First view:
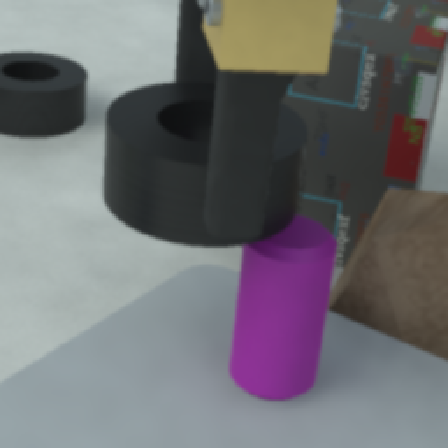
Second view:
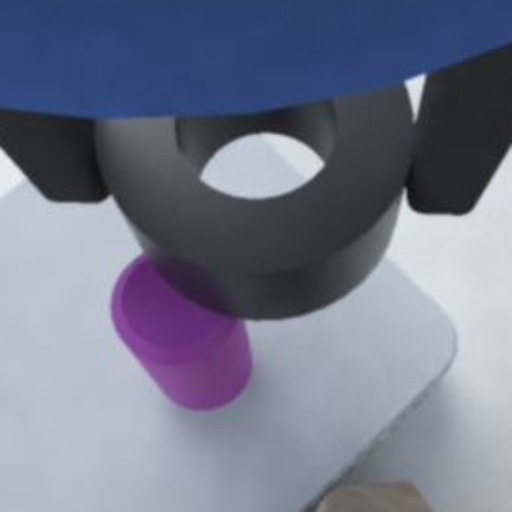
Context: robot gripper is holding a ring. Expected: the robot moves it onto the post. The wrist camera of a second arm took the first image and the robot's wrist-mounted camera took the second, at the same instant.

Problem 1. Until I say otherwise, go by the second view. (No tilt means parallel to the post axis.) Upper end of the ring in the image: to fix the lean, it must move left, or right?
right
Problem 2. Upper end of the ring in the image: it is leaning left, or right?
left
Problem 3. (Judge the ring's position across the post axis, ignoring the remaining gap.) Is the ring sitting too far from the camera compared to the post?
Yes
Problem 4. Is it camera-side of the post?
No.
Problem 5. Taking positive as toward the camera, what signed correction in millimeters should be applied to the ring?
+12 mm
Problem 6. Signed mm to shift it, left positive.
16 mm
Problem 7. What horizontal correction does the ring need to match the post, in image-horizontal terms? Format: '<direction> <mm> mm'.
left 16 mm
